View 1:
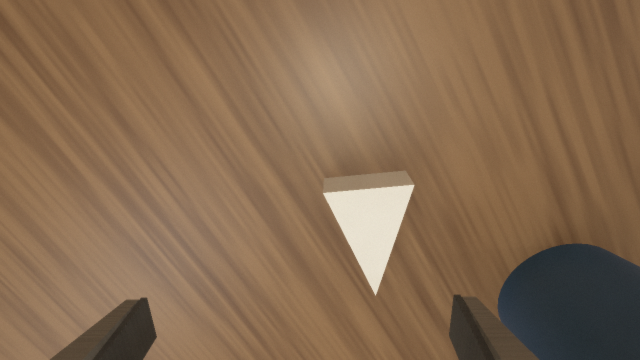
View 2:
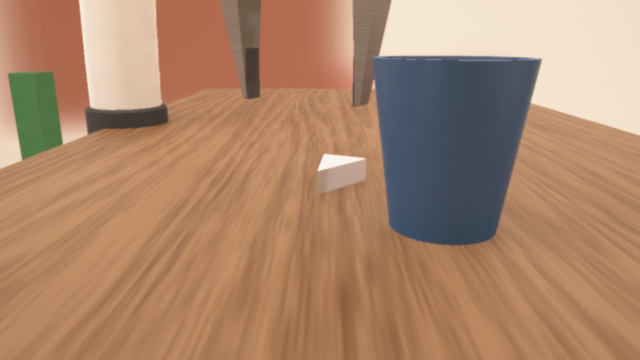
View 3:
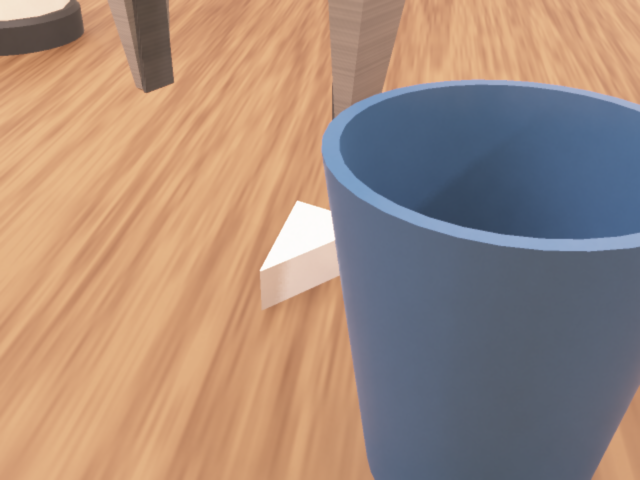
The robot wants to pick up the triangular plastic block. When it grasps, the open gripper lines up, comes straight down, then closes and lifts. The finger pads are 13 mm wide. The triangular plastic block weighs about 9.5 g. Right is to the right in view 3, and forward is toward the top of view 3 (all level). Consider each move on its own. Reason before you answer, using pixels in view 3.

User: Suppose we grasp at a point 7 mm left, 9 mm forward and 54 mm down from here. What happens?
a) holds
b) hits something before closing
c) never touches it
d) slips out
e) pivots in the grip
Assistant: Open fingertips: (162, 210) and (321, 275)
Their height above the table: 0 mm
Way in: a finger hits the triangular plastic block at (333, 230).
Answer: b

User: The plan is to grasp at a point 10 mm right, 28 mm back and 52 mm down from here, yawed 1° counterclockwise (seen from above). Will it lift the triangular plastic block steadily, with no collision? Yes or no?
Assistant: Open fingertips: (191, 256) and (379, 338)
Their height above the table: 2 mm
Way in: a finger hits the cup at (402, 88).
Answer: No
